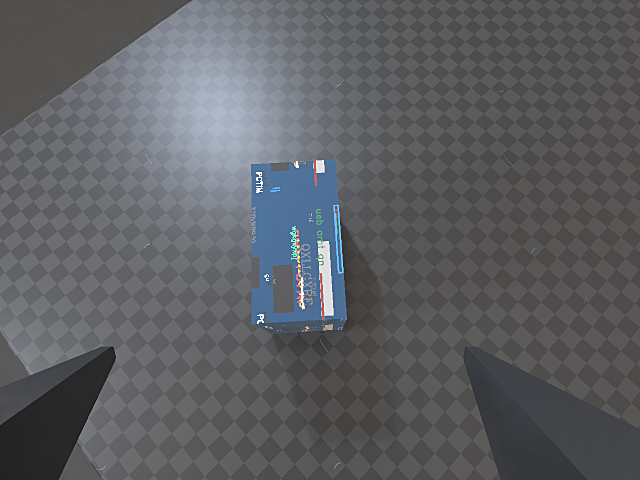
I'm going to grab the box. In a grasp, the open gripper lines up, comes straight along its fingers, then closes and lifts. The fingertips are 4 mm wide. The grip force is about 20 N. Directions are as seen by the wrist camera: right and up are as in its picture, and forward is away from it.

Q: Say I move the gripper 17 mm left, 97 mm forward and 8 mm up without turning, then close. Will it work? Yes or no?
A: Yes

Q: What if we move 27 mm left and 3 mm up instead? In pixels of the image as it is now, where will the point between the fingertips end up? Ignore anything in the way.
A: (180, 339)

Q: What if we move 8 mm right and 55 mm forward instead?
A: (320, 312)
